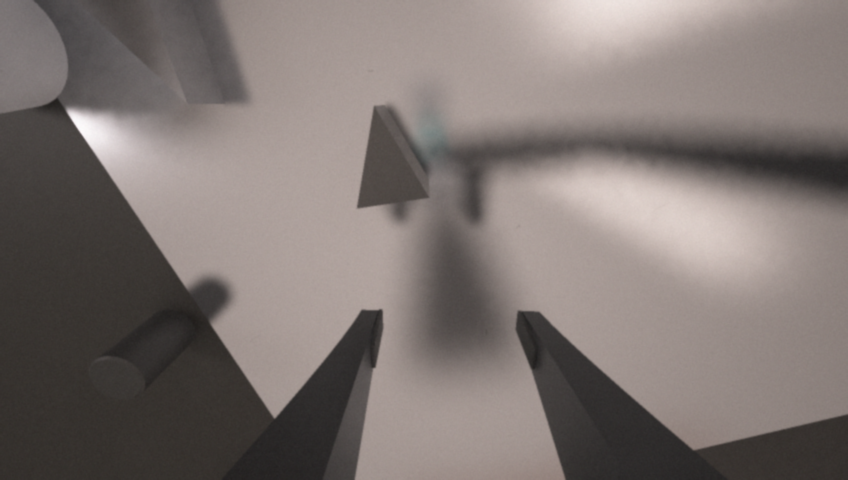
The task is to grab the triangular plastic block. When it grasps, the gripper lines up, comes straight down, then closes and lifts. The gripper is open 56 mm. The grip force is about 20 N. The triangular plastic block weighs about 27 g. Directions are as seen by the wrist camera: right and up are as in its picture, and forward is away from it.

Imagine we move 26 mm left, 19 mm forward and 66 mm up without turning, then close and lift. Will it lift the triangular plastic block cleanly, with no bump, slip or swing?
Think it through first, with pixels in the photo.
Open fingertips: (333, 169) and (452, 170)
Their height above the table: 31 mm
Way in: clear.
The fingers overlap it by 10 mm from their tips.
Width at the pads: 27 mm
Once gripped, the pads press on it about 20° from head-on.
Weight: about 27 g
Center of mass: (391, 165), 2 mm horizontally from the middle of where it's gripped
The pads can hold that.
Answer: Yes.
